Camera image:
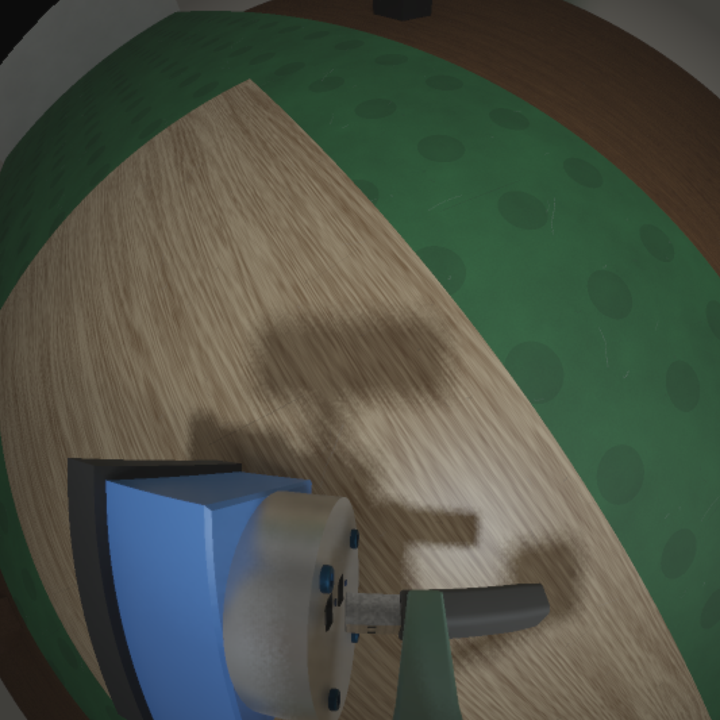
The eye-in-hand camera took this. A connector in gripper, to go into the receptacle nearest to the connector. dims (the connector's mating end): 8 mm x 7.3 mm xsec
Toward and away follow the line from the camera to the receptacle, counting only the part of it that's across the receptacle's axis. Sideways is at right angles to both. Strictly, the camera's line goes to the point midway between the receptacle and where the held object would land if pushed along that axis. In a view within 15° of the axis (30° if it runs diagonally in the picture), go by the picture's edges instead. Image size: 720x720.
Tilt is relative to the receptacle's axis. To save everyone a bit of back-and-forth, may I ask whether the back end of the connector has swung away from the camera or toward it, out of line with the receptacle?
Away

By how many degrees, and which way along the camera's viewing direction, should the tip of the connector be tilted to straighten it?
8° away from the camera

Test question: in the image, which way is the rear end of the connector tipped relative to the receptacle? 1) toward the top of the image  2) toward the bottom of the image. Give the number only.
1

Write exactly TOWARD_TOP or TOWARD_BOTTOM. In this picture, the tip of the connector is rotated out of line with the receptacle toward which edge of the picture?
TOWARD_BOTTOM

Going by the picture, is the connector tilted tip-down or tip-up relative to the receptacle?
tip-down
